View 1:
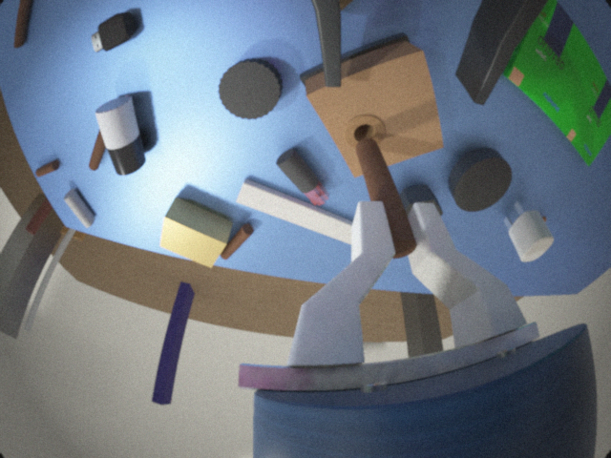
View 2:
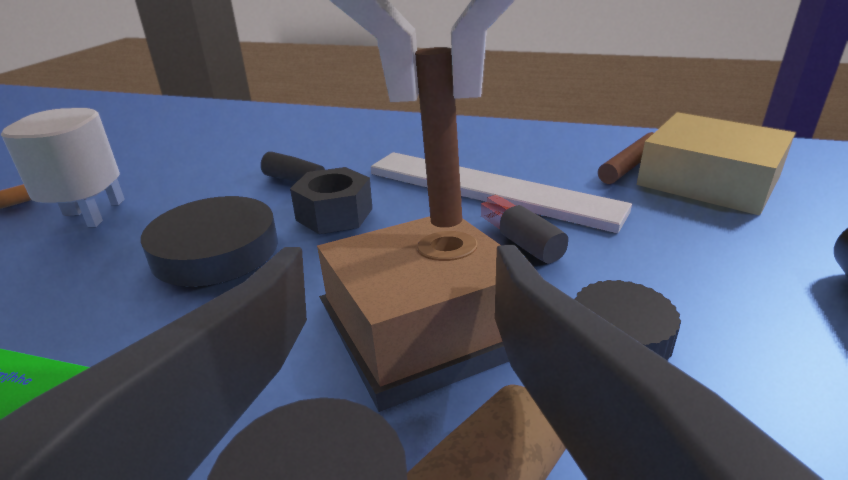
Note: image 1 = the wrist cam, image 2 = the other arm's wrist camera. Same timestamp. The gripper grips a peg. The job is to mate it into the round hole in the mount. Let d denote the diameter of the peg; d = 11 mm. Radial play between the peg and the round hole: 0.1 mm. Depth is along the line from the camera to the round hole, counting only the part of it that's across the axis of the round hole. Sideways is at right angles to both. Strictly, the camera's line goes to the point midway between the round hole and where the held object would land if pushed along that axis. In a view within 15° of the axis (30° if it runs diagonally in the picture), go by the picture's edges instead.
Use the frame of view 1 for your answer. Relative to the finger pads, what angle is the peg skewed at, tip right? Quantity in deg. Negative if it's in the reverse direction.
-0.6
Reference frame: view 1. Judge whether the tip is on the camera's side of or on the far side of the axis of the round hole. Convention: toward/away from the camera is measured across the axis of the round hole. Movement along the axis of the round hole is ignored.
far side
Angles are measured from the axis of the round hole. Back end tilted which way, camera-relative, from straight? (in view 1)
Toward the camera.
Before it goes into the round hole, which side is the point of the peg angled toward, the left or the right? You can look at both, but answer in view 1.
It's angled toward the left.
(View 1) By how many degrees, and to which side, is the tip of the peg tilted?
1.9° to the left
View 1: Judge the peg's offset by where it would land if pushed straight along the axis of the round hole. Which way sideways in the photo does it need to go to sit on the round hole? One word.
right
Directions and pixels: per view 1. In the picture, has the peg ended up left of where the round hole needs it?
Yes
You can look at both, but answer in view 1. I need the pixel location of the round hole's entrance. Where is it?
(365, 134)
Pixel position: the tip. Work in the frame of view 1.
(366, 148)
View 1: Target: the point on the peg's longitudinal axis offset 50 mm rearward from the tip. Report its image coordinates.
(396, 234)
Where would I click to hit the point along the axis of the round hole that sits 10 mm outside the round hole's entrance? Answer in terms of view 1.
(369, 145)
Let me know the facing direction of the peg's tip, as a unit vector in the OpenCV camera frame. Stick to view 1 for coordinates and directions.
[-0.01, -0.79, 0.61]
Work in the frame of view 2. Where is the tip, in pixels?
(446, 219)
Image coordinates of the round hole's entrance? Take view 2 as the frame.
(446, 243)
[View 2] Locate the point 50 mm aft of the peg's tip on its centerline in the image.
(435, 71)
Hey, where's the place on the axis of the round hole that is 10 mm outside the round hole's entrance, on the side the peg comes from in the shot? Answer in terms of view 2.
(445, 217)
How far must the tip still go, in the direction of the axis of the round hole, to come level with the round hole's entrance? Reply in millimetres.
8 mm
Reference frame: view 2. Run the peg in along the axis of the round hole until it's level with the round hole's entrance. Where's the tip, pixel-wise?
(447, 239)
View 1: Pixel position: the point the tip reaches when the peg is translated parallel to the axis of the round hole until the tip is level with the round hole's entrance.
(363, 139)
